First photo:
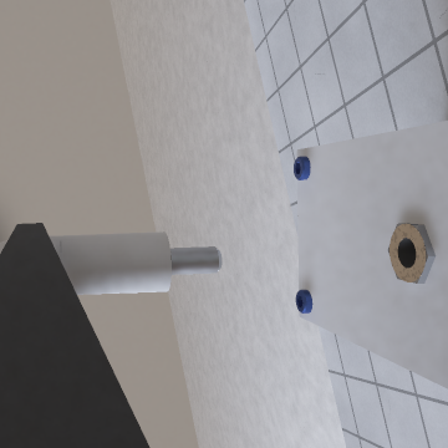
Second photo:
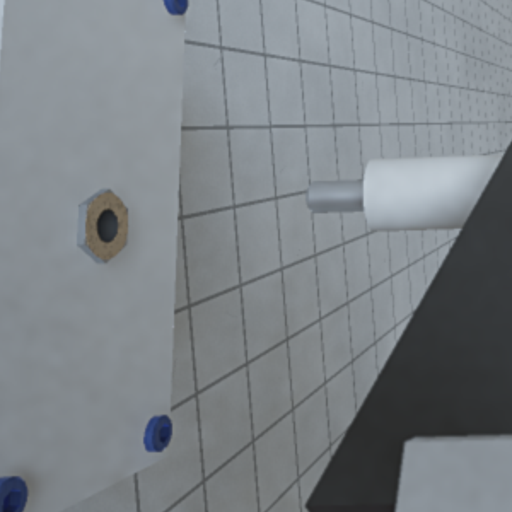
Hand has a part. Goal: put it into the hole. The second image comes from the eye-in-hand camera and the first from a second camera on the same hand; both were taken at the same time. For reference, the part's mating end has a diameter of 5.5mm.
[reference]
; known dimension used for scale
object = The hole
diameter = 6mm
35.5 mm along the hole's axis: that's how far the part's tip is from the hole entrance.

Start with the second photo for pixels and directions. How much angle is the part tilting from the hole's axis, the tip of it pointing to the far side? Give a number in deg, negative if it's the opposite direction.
0
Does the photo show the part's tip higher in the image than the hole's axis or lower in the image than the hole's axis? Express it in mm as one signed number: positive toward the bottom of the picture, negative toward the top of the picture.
-3.5
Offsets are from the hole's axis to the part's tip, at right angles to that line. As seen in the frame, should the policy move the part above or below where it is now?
Below
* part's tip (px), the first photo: (219,259)
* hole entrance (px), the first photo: (406,253)
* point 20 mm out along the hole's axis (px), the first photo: (303,257)
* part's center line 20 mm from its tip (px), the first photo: (121,263)
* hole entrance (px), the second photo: (107,225)
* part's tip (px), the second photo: (309,197)
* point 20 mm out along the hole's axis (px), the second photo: (221,221)
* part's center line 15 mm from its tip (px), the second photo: (396,194)
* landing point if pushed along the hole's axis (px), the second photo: (107,205)
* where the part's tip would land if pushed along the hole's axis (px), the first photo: (396,252)
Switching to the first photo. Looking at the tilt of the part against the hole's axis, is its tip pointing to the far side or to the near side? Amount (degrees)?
0 degrees
